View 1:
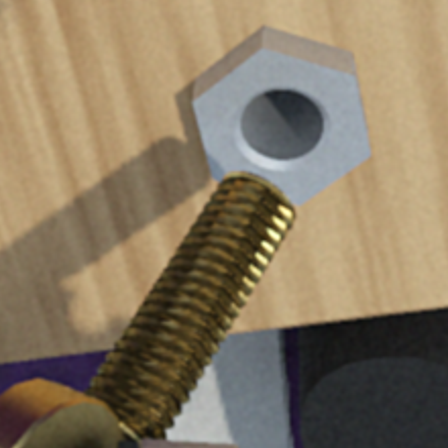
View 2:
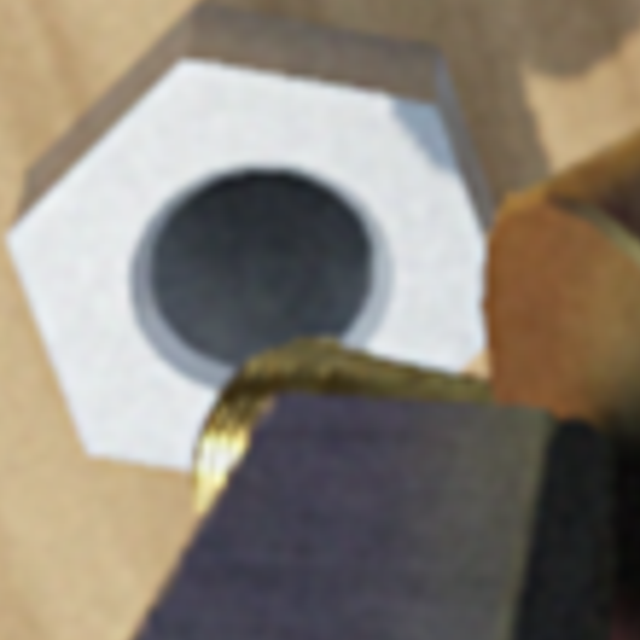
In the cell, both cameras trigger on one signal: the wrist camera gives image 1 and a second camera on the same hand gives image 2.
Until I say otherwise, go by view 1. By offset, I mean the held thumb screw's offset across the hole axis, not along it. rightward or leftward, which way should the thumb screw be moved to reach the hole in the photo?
rightward
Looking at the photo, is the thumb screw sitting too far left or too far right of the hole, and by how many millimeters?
Too far left, 2.0 mm
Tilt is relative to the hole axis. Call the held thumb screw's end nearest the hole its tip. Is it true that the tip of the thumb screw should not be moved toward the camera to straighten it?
Yes
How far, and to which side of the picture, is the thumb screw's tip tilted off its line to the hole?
26° to the right
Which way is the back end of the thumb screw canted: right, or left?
It's canted left.
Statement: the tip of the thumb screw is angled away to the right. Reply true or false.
true
